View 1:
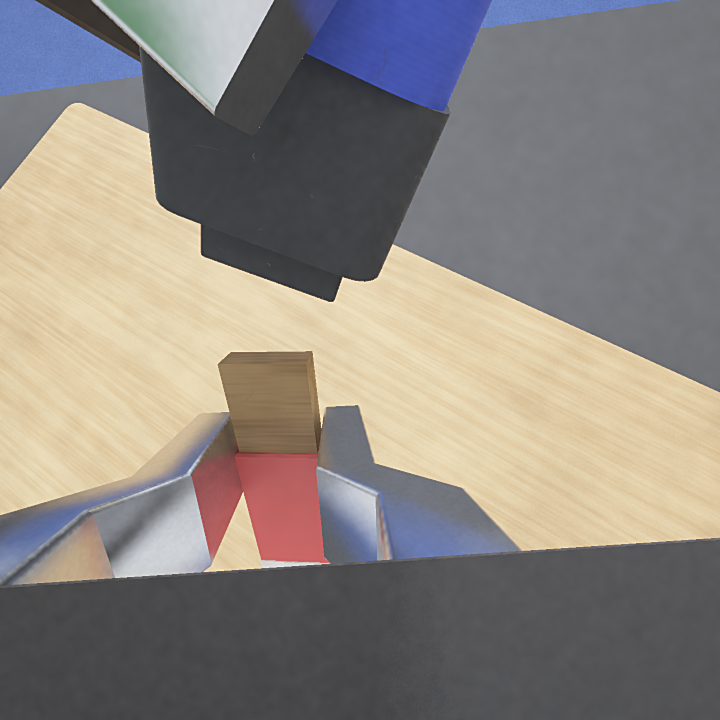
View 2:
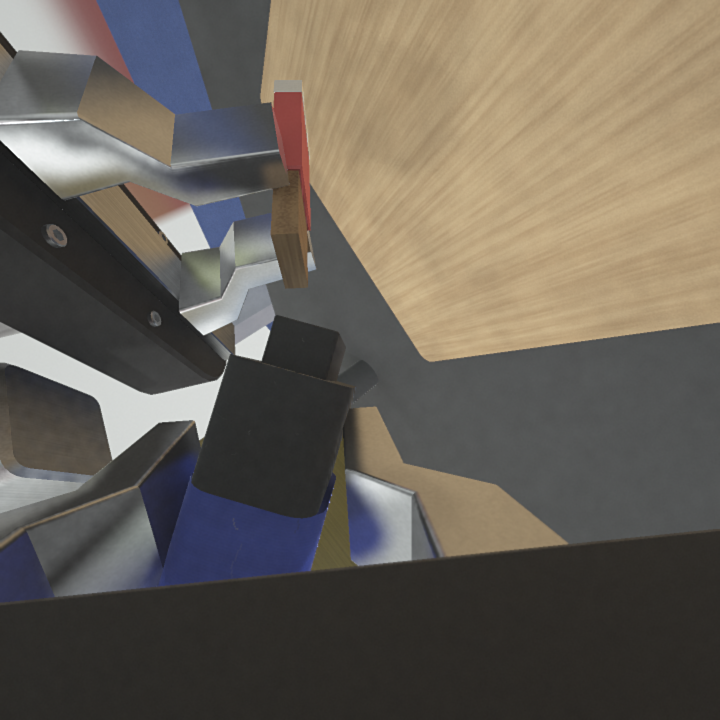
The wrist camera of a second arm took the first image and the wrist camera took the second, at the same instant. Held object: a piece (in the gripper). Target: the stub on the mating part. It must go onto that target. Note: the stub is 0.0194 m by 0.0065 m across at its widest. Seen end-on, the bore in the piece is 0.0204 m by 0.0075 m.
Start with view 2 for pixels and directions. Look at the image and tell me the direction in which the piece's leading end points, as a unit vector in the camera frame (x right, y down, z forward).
[0.27, -0.96, 0.07]
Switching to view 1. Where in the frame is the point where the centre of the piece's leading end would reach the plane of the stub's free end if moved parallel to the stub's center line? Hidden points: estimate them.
x=291, y=347
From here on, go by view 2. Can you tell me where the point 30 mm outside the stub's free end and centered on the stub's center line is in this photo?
x=289, y=366
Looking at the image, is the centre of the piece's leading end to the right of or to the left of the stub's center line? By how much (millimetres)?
6.1 mm right
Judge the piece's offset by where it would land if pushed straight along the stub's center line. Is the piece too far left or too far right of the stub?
right
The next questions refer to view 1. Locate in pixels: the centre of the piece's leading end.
x=278, y=263
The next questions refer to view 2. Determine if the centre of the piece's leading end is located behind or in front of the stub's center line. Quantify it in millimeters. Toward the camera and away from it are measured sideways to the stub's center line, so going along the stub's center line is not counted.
3.3 mm behind
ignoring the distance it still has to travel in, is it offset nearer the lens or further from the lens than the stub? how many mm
further from the lens, 3.3 mm
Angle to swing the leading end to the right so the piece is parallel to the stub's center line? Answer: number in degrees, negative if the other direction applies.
-16
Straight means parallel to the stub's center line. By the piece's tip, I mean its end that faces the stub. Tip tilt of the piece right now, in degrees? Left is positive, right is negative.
-16°
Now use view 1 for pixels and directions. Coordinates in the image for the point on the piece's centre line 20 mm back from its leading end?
x=296, y=163
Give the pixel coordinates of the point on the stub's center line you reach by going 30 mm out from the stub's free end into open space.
x=239, y=207
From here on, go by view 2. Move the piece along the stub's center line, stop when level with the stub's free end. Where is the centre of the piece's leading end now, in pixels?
x=314, y=273
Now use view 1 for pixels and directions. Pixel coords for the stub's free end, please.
x=266, y=357
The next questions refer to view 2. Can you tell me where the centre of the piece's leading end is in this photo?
x=316, y=332
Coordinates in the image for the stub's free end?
x=291, y=263
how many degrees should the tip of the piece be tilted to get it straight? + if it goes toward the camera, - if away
-27°
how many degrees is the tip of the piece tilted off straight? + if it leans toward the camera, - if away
+27°
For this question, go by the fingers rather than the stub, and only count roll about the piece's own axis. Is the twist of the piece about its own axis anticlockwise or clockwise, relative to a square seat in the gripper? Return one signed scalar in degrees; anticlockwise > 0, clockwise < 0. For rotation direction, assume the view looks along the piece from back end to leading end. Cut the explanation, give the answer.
+4
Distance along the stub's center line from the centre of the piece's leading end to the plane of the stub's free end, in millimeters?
19.2 mm
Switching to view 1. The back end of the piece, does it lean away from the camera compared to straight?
No
